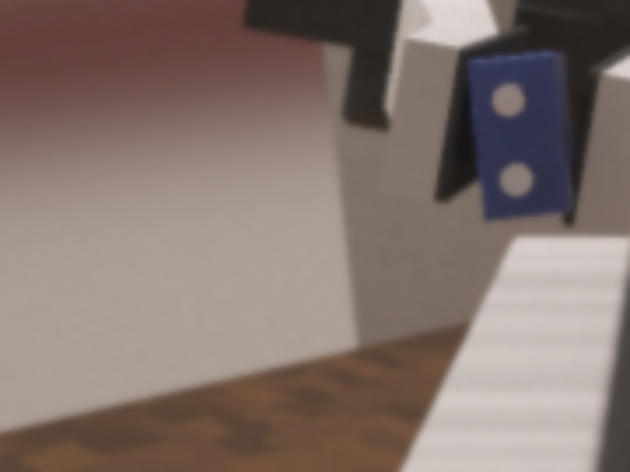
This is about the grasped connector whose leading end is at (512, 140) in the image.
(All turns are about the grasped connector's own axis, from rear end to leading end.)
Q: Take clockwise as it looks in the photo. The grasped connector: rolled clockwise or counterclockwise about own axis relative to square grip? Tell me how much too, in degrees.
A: 16° counterclockwise

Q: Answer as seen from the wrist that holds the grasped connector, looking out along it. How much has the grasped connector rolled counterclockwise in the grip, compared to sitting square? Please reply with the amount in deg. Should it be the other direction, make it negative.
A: -16

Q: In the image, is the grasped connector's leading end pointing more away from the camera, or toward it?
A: toward
